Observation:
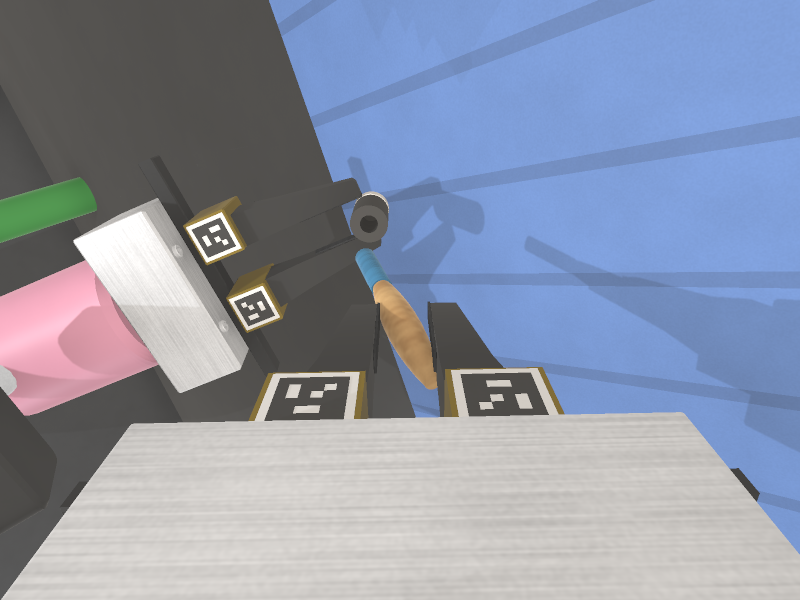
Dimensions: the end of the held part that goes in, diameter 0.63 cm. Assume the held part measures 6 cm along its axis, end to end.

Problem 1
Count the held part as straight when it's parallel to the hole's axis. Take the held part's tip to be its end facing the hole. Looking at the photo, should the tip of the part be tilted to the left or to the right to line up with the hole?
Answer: To the right.

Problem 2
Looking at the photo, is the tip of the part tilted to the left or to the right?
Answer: To the left.

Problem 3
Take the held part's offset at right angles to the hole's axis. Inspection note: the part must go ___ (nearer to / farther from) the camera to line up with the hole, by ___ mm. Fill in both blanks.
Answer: Nearer to, 2.2 mm

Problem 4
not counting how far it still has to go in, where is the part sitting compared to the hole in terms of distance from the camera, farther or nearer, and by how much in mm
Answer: farther, 2.2 mm

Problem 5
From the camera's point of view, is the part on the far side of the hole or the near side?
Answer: The far side

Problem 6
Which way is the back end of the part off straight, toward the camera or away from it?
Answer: Away from the camera, by 7°.

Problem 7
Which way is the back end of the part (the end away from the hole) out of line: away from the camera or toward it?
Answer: Away from the camera
